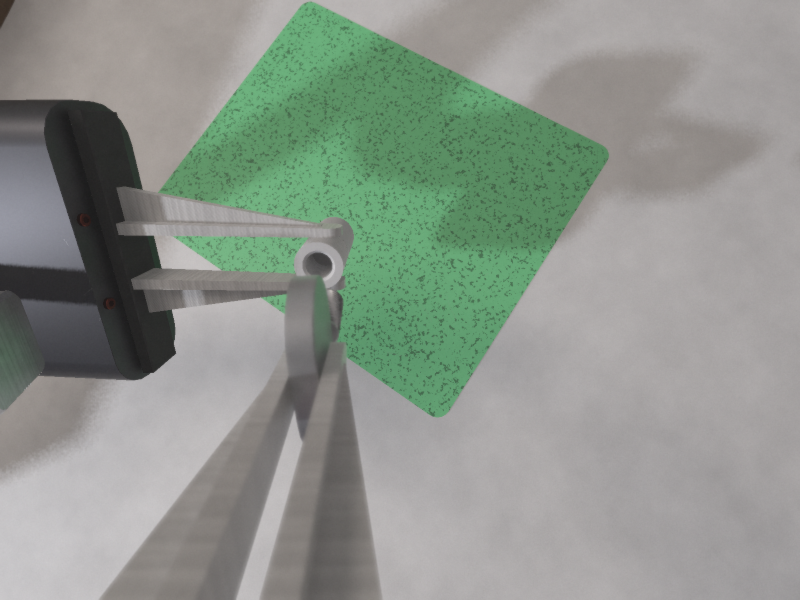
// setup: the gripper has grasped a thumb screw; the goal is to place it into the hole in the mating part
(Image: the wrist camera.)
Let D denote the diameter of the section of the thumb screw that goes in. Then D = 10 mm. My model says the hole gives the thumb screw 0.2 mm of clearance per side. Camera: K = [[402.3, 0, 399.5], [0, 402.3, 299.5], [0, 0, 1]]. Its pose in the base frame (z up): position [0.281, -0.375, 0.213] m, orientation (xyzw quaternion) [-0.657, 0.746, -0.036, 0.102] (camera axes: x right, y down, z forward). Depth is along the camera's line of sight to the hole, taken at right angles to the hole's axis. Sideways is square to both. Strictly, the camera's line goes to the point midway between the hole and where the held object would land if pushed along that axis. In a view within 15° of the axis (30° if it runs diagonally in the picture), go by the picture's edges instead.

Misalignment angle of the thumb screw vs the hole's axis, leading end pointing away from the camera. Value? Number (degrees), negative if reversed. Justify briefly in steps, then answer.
Leading end at [329, 301]
50 mm back along its center line: [308, 388]
If it were straight, that would be at [297, 389]
The difference has a component of 5.1 px closer to the camera
At about 3.77 px/mm, that's 5.1 / 3.77 = 1.4 mm
Its back end leans asin(1.4 / 50) = 2° that way, so its leading end points farther from the camera
=> 2
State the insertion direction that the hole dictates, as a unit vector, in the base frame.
[0.56, 0.04, -0.83]
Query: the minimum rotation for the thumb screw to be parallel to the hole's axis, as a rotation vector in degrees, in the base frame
[-2, 0, -2]
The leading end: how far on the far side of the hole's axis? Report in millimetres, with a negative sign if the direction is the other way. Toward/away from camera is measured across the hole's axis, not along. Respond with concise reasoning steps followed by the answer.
Leading end at [329, 301], hole at [318, 266]
Gap along the axis ≈ 22.3 mm
Pushed straight in, it lands at [337, 279]
Its miss has a component of 4.1 px farther from the camera
Scale that way ≈ 2.43 px/mm
Offset = 4.1 / 2.43 = 1.7 mm
=> 1.7
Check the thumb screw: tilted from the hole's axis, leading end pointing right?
no
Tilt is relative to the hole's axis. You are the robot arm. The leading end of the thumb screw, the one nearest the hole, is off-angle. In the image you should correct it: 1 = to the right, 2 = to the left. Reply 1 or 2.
1
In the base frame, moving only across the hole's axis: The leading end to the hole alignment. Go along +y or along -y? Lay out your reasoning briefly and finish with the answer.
Move right ≈ -8.4 mm, along [-0.45, -0.82, -0.35]
Move farther from the camera ≈ -1.7 mm, along [-0.69, 0.57, -0.44]
y: -8.4 × -0.82 + -1.7 × 0.57 = 5.9 mm
=> +y
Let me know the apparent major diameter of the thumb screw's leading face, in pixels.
29
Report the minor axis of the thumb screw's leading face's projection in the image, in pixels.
26
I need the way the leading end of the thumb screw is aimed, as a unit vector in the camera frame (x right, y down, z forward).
[-0.07, -0.38, 0.92]
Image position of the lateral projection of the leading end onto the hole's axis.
[307, 287]
